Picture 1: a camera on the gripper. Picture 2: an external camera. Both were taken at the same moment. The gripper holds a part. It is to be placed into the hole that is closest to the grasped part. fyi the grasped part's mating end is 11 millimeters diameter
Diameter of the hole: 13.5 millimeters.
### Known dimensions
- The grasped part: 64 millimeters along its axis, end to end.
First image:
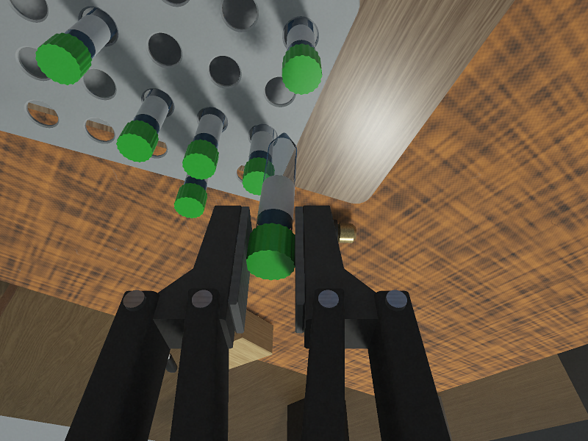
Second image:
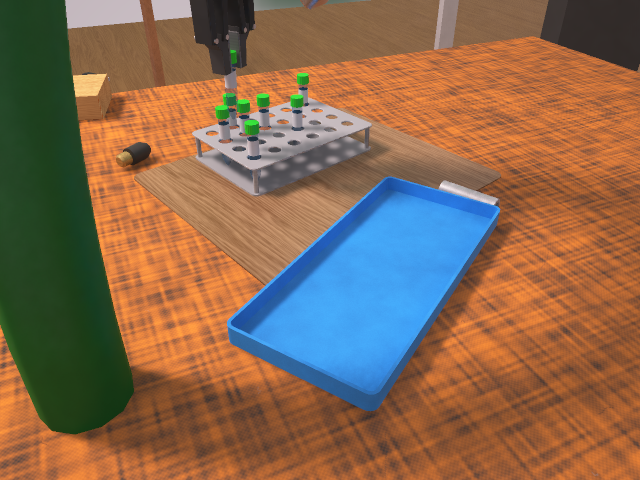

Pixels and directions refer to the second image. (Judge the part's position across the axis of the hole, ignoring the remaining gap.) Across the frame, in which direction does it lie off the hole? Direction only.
left
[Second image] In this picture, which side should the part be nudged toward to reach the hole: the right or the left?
It should be nudged toward the right.
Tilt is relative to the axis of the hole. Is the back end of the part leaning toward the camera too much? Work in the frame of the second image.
No
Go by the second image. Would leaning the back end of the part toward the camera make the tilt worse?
No
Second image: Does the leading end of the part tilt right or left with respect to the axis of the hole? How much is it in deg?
left, 2°
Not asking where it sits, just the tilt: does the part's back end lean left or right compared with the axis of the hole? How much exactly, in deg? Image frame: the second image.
right, 2°
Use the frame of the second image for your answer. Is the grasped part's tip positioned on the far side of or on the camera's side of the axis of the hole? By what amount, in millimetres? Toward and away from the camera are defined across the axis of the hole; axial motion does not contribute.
camera's side, 0.8 mm
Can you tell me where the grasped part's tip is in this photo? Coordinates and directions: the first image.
[284, 135]
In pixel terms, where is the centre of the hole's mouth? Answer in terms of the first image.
[279, 92]
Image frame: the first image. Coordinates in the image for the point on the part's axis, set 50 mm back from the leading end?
[274, 228]
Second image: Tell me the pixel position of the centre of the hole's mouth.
[239, 148]
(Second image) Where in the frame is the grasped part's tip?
[233, 118]
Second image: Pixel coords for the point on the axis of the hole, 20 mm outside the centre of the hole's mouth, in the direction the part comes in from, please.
[237, 129]
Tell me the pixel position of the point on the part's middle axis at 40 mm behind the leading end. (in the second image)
[230, 77]
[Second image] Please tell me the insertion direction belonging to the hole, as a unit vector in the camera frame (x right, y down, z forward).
[0.00, 0.82, 0.58]
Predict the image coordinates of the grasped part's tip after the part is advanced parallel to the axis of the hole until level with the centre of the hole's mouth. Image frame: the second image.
[236, 148]
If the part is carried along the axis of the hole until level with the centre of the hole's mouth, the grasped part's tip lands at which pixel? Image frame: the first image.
[285, 96]
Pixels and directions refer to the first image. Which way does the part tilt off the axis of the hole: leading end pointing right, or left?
right
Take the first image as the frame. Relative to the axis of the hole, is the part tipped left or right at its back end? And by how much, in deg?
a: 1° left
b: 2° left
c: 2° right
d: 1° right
b
